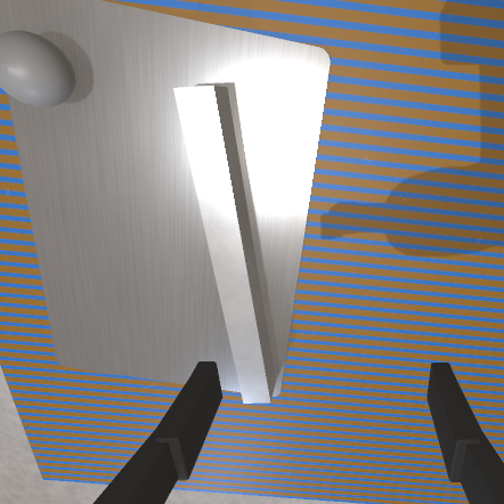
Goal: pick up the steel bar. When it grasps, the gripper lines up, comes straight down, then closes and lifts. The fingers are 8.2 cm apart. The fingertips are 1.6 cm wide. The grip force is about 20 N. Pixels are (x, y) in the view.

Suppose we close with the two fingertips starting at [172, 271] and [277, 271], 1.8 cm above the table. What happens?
It's held firmly, and lifts cleanly.
